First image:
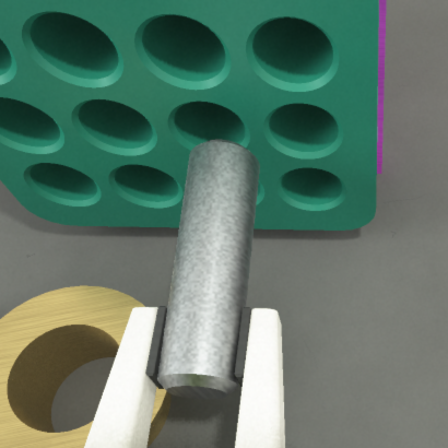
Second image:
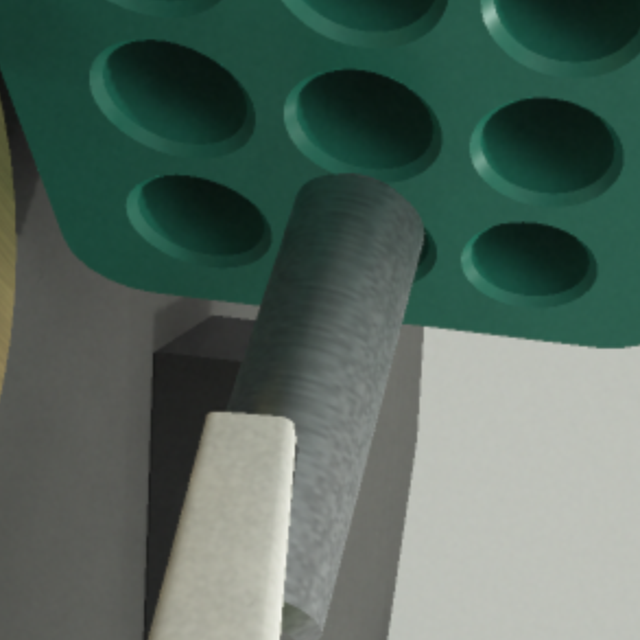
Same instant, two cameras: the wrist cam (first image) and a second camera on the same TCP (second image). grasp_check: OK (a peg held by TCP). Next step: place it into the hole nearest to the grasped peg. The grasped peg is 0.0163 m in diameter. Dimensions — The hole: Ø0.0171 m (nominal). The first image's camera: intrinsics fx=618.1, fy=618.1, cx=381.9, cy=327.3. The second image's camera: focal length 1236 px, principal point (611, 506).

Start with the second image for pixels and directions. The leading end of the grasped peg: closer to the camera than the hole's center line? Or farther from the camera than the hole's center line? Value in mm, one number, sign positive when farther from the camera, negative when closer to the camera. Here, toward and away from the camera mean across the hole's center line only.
+5.0

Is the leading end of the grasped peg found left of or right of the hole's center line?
right

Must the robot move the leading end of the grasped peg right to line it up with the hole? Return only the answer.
no

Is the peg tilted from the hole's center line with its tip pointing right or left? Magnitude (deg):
5° right

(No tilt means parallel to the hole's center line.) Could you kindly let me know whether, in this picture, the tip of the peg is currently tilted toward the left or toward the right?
The tip is tilted toward the right.
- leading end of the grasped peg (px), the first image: (226, 155)
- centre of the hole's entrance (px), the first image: (209, 131)
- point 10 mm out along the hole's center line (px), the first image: (204, 163)
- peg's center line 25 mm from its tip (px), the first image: (214, 249)
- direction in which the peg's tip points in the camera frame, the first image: [0.02, -0.94, 0.33]
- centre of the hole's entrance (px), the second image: (363, 129)
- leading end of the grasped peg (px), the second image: (363, 208)
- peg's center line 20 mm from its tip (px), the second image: (325, 337)
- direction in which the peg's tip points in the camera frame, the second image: [0.13, -0.87, 0.47]
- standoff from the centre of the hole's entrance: 8.1 mm
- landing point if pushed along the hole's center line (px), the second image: (371, 158)
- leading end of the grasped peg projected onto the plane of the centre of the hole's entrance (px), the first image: (229, 128)
